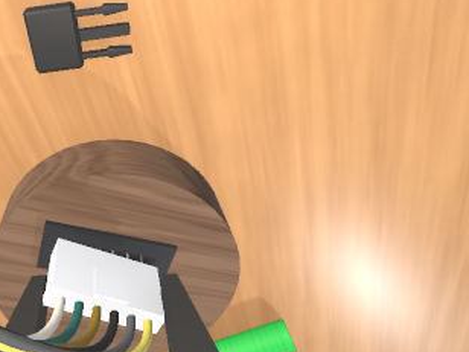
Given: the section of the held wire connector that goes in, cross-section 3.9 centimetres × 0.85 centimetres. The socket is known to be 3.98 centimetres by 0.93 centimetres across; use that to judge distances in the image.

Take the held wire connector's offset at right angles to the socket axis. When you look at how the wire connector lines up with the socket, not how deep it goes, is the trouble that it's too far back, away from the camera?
No
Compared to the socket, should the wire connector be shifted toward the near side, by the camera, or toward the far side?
Toward the far side, 7 mm.
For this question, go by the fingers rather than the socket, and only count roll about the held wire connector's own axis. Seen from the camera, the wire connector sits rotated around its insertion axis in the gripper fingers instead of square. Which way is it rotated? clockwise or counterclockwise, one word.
clockwise
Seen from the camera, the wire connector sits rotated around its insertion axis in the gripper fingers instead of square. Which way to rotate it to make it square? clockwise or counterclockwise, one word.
counterclockwise
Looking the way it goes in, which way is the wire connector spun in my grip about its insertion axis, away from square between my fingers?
Clockwise
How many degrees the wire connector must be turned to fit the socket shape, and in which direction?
8° counterclockwise
